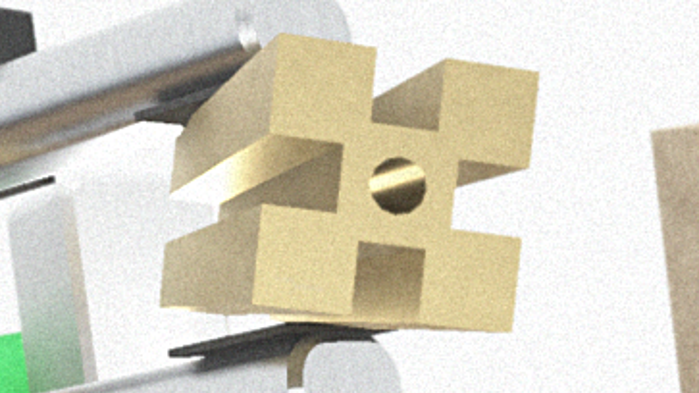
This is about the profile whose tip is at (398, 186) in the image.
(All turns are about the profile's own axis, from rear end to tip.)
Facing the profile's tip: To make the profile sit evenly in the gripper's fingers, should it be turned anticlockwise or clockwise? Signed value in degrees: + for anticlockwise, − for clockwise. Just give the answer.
+13
